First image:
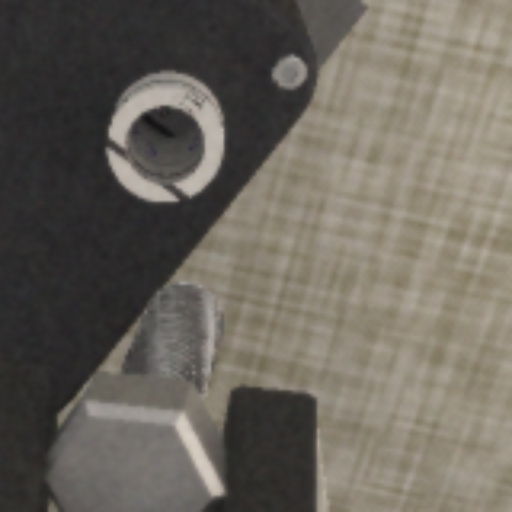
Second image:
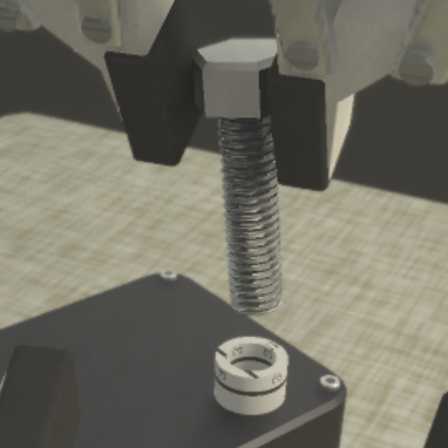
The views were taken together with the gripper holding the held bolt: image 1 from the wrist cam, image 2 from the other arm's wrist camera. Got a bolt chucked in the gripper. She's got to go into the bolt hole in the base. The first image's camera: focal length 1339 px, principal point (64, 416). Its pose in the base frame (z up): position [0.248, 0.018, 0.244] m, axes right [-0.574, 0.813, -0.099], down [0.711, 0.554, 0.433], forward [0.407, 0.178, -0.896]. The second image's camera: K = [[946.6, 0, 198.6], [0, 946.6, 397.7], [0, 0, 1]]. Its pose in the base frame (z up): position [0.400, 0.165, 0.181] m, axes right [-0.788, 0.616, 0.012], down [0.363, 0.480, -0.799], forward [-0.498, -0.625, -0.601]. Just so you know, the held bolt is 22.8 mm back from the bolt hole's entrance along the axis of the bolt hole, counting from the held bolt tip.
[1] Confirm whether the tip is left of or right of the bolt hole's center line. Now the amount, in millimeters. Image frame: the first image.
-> Right, 4 mm
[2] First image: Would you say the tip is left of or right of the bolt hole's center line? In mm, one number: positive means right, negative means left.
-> 4
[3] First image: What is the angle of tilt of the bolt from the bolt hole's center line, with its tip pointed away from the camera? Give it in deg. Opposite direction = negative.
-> 1
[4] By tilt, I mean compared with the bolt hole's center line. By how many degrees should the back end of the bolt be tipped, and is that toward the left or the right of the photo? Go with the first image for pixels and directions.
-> 6°, toward the right.
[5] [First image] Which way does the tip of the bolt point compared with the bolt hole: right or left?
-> Right
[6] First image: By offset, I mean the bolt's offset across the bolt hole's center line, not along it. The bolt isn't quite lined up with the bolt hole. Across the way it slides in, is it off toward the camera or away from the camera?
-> away
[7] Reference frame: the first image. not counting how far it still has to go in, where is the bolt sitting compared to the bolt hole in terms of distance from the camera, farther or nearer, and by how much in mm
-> farther, 15 mm
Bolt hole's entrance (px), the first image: (165, 145)
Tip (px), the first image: (185, 317)
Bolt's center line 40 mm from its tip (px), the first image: (137, 459)
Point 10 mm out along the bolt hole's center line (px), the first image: (162, 165)
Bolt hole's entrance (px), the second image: (251, 356)
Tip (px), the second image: (256, 304)
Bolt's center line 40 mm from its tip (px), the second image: (245, 86)
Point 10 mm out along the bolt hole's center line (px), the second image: (253, 317)
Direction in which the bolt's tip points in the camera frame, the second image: [0.08, 0.83, 0.56]
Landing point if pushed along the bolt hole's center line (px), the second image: (250, 401)
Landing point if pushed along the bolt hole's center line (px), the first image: (188, 257)
